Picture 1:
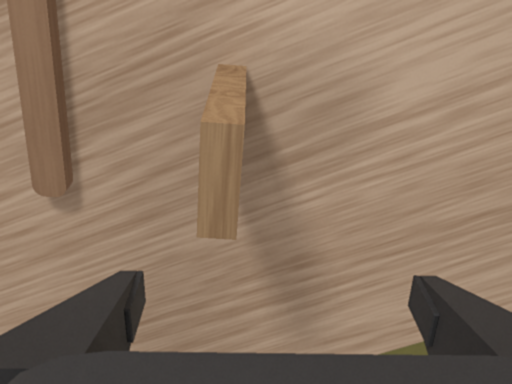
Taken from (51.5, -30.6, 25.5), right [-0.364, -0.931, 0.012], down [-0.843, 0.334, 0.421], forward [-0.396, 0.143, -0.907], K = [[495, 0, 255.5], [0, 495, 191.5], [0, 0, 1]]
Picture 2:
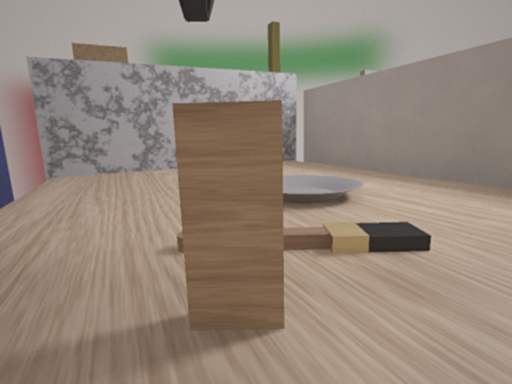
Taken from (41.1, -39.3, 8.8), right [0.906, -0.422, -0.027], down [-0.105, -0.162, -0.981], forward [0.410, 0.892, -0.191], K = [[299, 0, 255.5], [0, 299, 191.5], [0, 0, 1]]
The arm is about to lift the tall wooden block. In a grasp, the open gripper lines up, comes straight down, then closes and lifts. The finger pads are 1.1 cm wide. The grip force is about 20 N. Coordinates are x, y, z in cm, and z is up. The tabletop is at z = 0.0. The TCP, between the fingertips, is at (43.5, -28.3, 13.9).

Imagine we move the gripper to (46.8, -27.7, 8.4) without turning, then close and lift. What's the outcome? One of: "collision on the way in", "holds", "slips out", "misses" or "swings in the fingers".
holds

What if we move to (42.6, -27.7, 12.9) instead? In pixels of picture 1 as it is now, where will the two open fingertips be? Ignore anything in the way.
(145, 291) and (386, 295)

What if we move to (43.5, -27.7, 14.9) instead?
(118, 313) and (398, 317)
